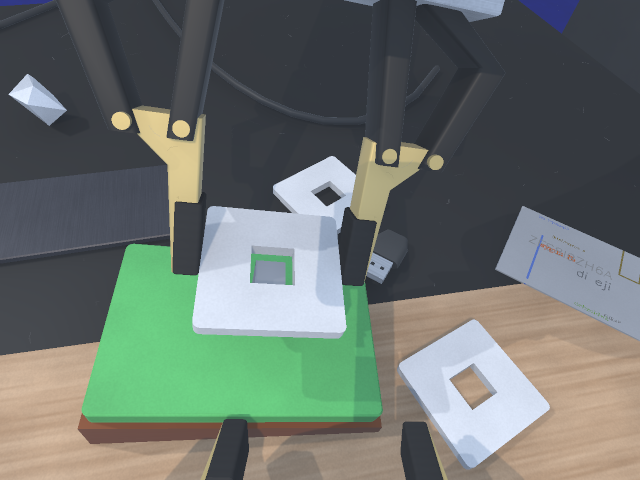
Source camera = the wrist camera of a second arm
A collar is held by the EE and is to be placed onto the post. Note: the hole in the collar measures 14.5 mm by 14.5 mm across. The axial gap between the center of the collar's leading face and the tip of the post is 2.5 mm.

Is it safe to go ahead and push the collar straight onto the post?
Yes. It's lined up and straight, so push it straight on.
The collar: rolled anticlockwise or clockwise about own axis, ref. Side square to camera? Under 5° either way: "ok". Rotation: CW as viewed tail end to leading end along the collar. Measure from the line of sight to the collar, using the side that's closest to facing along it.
anticlockwise
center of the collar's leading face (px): (271, 272)
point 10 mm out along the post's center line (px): (274, 257)
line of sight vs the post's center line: 33°
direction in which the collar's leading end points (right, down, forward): [-0.20, 0.59, 0.78]
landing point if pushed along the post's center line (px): (270, 276)
